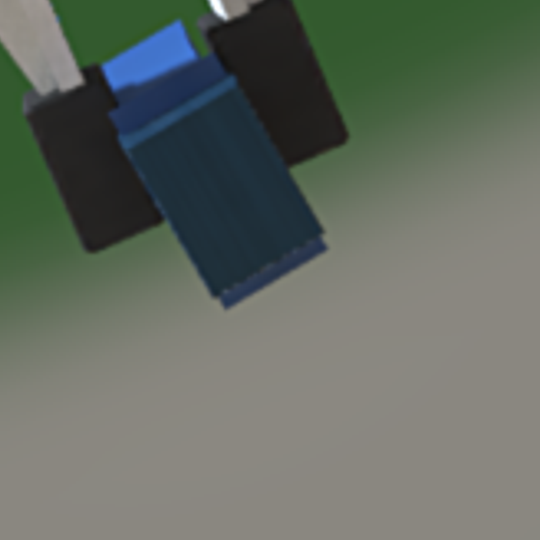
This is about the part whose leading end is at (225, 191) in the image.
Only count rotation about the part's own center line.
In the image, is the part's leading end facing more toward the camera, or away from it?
Toward
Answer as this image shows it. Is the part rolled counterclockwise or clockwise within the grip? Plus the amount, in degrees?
Counterclockwise, 7°
